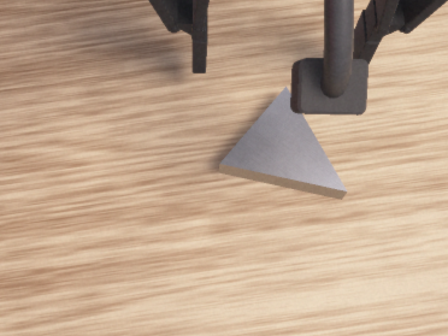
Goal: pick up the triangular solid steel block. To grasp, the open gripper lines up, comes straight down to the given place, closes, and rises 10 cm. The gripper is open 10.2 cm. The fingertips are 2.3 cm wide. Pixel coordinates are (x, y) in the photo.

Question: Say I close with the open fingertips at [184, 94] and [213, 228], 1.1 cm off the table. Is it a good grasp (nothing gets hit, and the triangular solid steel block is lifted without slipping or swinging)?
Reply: No.
